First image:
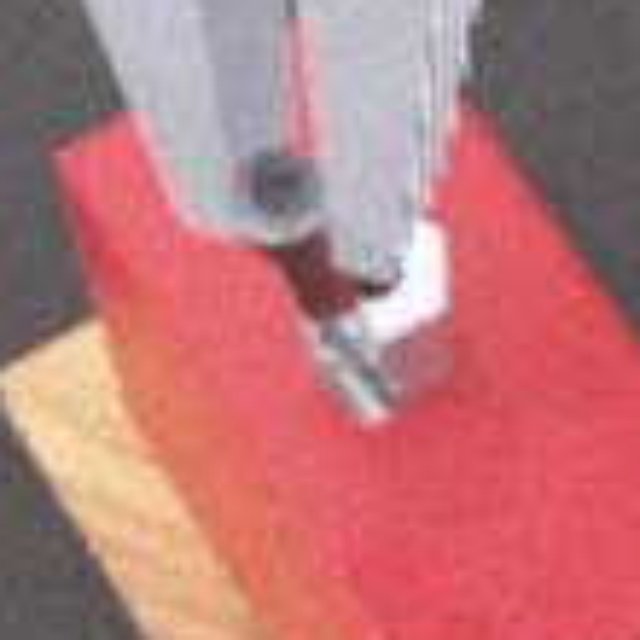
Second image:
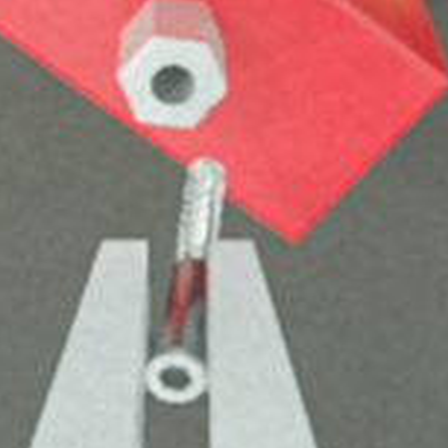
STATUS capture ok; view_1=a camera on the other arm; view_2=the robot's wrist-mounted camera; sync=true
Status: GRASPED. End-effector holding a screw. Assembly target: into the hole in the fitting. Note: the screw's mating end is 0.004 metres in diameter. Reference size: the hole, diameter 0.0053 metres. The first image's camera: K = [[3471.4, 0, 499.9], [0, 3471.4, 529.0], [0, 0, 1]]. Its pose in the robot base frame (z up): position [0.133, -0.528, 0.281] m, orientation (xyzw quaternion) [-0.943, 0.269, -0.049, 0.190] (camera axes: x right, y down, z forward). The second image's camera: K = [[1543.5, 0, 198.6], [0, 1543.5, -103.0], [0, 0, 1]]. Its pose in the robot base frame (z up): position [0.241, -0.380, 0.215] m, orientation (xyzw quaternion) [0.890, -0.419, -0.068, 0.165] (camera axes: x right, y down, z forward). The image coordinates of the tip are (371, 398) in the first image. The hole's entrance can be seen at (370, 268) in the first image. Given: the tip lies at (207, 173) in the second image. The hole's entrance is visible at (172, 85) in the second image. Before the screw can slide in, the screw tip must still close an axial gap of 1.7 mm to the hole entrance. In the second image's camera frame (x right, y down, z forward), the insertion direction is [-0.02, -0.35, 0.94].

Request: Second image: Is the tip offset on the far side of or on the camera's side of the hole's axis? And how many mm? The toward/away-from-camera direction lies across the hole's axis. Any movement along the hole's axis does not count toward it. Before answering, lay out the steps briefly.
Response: The second image: tip at (207, 173), hole at (172, 85)
The first image: tip at (371, 398), hole at (370, 268)
Let g be the gap along the axis, d the offset away from the second image's camera, and s the offset to the right in the second image
s ≈ 3.5 mm
In the second image it looks 9.7 mm out along the axis: 0.46 g + 0.89 d - 0.02 s = 9.7
In the first image it looks -8.7 mm out along the axis: 0.45 g - 0.82 d - 0.35 s = -8.7
Solving: g = 1.7 mm, d = 10.1 mm
Final answer: Far side, 10.1 mm
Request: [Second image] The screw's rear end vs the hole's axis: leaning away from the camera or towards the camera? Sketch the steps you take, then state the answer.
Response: If it were straight, the screw would be seen about 31° from end-on
It's seen about 35° from end-on
Its rear end leans 35 - 31 = 4° away from the camera, so its tip points towards the camera
Final answer: Away
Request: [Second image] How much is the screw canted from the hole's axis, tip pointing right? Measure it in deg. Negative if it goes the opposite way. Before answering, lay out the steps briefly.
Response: Tip at (207, 173)
30 mm back along its center line: (177, 362)
If it were straight, that would be at (214, 343)
The difference has a component of 37.3 px left
At about 10.86 px/mm, that's 37.3 / 10.86 = 3.4 mm
Its rear end leans asin(3.4 / 30) = 7° that way, so its tip points right
Final answer: 7
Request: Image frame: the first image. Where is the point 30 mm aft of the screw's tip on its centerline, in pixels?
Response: (284, 207)
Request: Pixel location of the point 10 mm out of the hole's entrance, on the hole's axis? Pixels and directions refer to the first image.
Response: (363, 201)
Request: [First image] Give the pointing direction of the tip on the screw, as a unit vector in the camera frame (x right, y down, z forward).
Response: [0.14, 0.35, 0.93]
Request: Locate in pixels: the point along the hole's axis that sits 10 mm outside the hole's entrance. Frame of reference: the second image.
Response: (173, 130)
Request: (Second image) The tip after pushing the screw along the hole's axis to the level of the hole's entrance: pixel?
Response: (206, 165)
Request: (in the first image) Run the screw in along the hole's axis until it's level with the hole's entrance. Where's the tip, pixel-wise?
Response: (372, 408)
